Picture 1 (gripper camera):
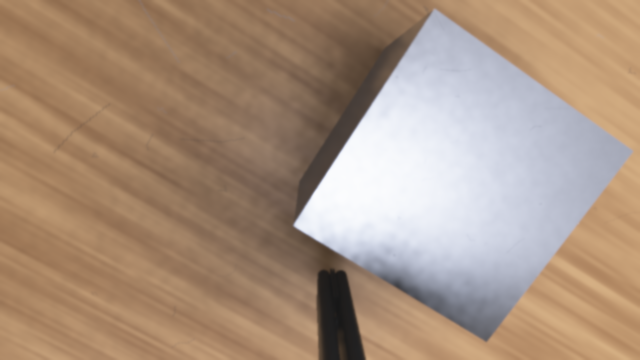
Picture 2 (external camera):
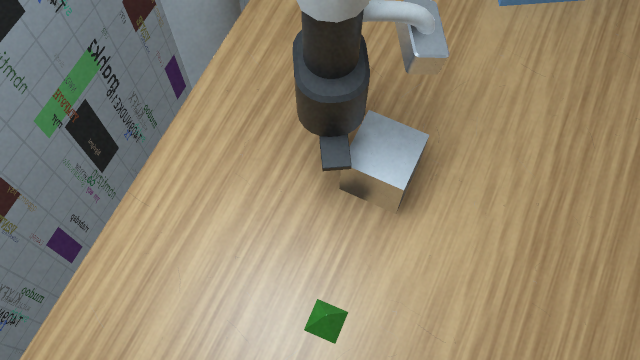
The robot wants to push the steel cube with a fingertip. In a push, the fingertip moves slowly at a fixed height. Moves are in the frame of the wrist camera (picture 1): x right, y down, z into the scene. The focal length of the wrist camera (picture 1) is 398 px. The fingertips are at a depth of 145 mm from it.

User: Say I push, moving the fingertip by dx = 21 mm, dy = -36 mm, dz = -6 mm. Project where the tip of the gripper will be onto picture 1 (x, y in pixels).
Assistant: (393, 189)

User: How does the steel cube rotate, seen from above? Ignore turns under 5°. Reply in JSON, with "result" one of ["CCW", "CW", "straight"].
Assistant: {"result": "straight"}

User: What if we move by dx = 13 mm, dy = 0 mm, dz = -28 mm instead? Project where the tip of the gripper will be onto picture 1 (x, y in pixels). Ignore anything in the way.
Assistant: (379, 313)

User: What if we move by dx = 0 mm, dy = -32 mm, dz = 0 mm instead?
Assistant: (331, 201)

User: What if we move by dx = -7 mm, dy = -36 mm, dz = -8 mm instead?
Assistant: (312, 191)

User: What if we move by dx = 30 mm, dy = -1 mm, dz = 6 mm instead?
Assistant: (410, 282)

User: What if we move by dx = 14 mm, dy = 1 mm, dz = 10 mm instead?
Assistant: (367, 283)

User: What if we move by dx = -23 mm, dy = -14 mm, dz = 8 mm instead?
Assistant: (271, 246)

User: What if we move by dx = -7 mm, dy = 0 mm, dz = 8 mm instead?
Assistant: (312, 282)
